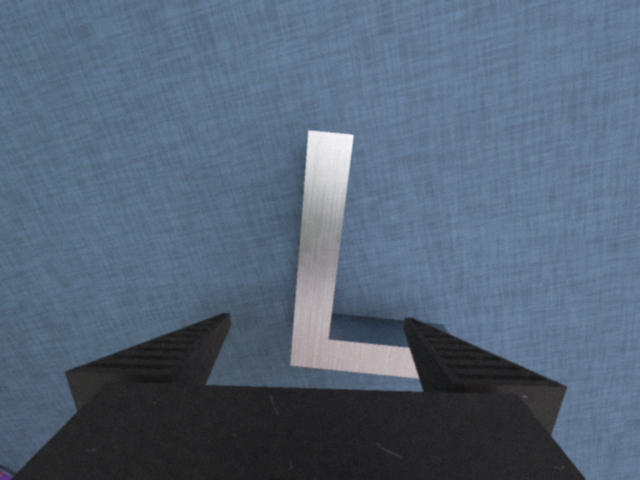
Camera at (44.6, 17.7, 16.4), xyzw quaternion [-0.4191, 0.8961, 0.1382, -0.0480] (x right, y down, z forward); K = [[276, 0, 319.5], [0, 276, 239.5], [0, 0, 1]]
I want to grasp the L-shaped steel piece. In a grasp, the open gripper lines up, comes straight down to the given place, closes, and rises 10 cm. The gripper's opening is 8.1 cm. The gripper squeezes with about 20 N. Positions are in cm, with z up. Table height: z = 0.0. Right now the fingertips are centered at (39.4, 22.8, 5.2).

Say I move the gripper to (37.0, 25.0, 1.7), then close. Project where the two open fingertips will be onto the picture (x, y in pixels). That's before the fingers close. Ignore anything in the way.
(251, 332) and (382, 336)

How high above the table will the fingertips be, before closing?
1.7 cm

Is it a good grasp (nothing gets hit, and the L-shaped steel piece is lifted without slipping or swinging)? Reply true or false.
false
